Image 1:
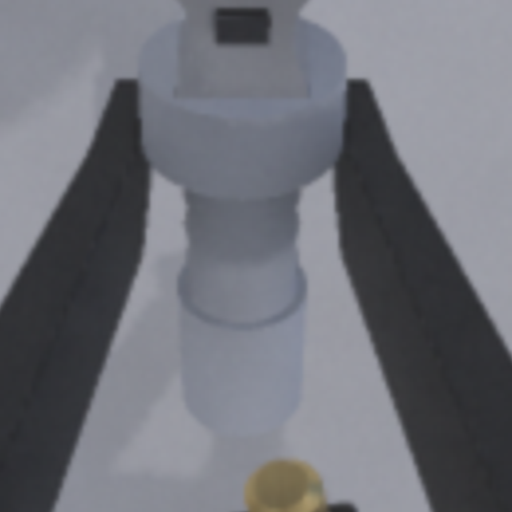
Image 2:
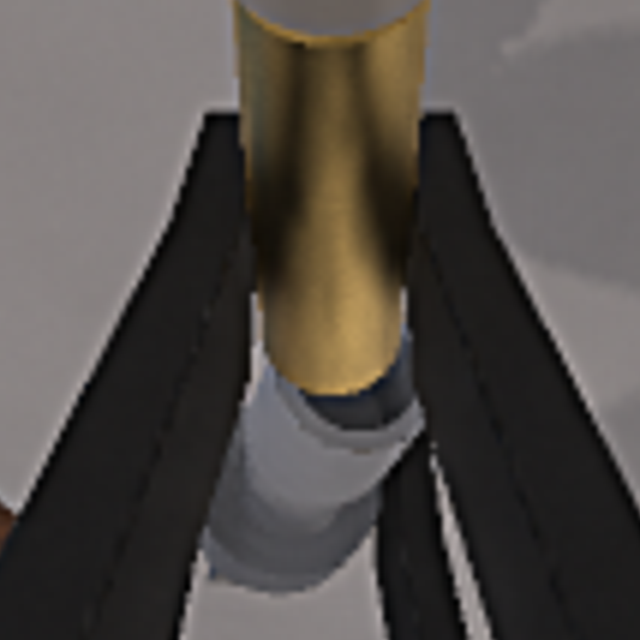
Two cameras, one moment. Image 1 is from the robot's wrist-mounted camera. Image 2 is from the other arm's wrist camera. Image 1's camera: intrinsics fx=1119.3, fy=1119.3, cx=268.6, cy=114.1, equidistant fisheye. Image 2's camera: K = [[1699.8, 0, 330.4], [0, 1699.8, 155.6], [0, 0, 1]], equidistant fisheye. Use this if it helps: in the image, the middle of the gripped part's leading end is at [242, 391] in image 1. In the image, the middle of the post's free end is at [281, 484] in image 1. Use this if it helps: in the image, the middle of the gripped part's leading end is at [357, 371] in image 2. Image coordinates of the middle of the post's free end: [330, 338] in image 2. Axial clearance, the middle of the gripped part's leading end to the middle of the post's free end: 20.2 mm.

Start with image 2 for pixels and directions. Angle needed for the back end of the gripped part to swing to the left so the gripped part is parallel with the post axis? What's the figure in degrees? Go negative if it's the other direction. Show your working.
Leading end at [357, 371]
50 mm back along its center line: [287, 487]
If it were straight, that would be at [352, 513]
The difference has a component of 65.8 px to the left
At about 7.38 px/mm, that's 65.8 / 7.38 = 8.9 mm
Its back end leans asin(8.9 / 50) = 10° that way, so its leading end points to the right
Answer: -10
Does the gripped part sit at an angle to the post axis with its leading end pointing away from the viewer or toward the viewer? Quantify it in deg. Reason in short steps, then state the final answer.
Leading end at [357, 371]
50 mm back along its center line: [287, 487]
If it were straight, that would be at [352, 513]
The difference has a component of 22.4 px away from the viewer
At about 6.95 px/mm, that's 22.4 / 6.95 = 3.2 mm
Its back end leans asin(3.2 / 50) = 4° that way, so its leading end points toward the viewer
Answer: toward, 4°
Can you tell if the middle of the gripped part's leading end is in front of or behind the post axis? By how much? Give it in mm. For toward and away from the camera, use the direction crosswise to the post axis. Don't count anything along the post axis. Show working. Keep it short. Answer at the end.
Image 2: leading end at [357, 371], post at [330, 338]
Image 1: leading end at [242, 391], post at [281, 484]
Let g be the gap along the axis, d the offset away from image 2's camera, and s the offset to the right in image 2
s ≈ 2.8 mm
In image 2 it looks 3.6 mm out along the axis: 0.41 g - 0.91 d + 0.02 s = 3.6
In image 1 it looks 15.7 mm out along the axis: 0.55 g + 0.82 d + 0.16 s = 15.7
Solving: g = 20.1 mm, d = 5.1 mm
Answer: behind, 5.1 mm
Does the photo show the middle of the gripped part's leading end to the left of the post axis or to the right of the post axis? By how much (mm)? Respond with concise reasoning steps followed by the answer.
Leading end at [357, 371], post at [330, 338]
Gap along the axis ≈ 20.2 mm
Pushed straight on, it lands at [360, 291]
Its miss has a component of 28.7 px to the right
Scale that way ≈ 10.29 px/mm
Offset = 28.7 / 10.29 = 2.8 mm
Answer: right, 2.8 mm
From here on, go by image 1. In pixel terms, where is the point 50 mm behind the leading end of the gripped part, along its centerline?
[242, 129]
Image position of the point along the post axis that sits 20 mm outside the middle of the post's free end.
[261, 416]
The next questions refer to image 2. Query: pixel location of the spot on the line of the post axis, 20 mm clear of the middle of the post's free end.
[331, 413]
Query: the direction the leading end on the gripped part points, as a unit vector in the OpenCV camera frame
[0.18, -0.43, -0.88]
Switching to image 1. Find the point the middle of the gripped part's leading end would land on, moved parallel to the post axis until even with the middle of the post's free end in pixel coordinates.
[263, 462]
